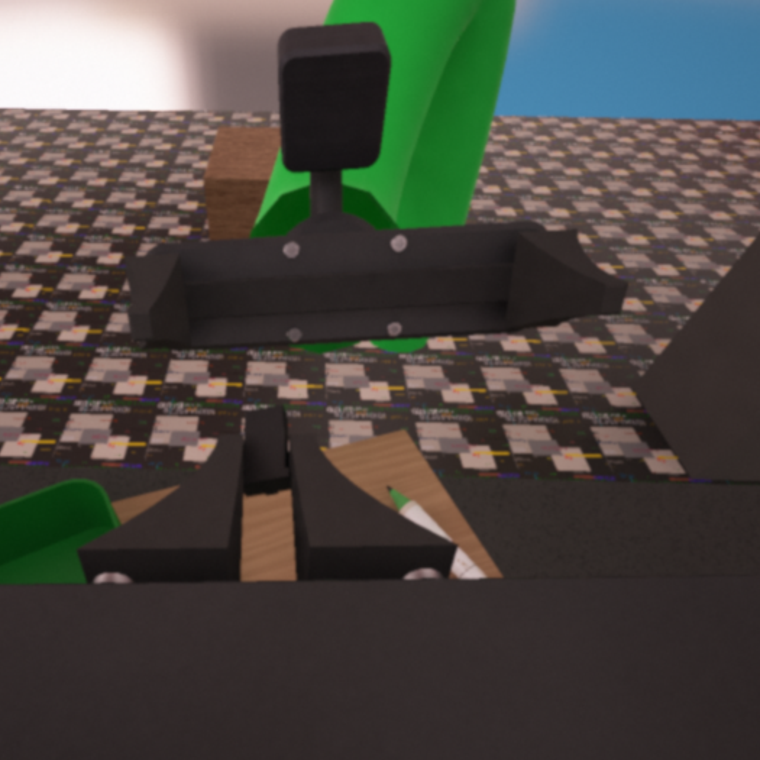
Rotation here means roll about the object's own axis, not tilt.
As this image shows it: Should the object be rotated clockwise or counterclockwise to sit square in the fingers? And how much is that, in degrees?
clockwise, 16°
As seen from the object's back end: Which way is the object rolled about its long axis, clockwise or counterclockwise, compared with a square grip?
counterclockwise
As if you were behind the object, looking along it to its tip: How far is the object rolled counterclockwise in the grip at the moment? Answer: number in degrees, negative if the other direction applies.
16
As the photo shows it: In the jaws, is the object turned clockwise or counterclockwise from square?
counterclockwise
